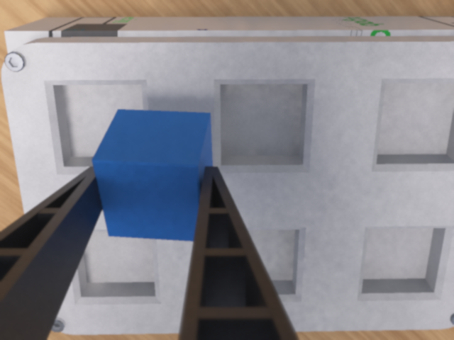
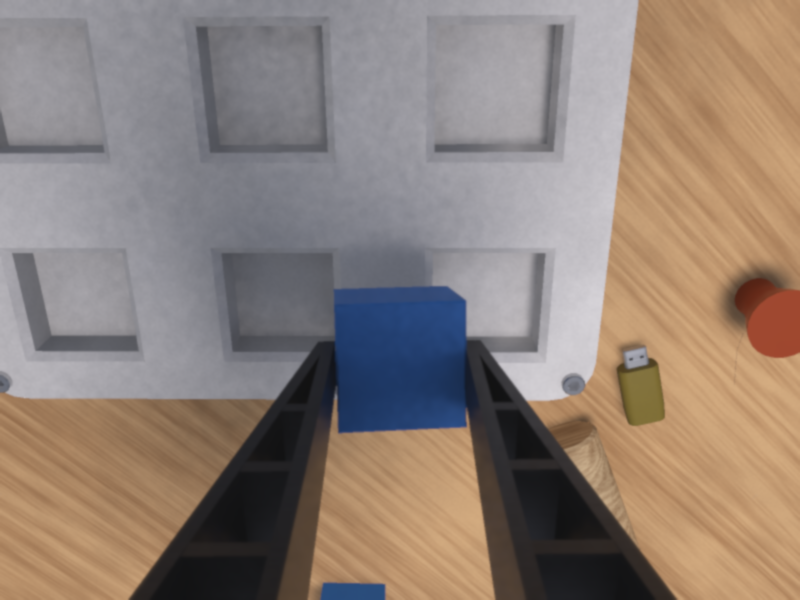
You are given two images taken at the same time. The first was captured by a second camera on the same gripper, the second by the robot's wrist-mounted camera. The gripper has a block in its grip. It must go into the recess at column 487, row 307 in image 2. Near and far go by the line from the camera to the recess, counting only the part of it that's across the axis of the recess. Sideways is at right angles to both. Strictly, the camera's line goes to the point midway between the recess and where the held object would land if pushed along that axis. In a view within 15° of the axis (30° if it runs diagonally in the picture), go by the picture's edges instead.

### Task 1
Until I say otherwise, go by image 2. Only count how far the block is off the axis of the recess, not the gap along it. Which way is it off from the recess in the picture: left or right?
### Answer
Left

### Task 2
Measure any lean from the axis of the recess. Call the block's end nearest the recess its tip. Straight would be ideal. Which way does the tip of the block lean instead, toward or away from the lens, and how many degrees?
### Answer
Away from the lens, 15°

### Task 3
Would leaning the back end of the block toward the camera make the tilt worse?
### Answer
Yes

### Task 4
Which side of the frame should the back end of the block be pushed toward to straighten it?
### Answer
Left

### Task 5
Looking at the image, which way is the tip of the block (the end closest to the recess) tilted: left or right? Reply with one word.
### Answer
left

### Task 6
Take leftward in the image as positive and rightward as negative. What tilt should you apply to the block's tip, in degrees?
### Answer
-8°
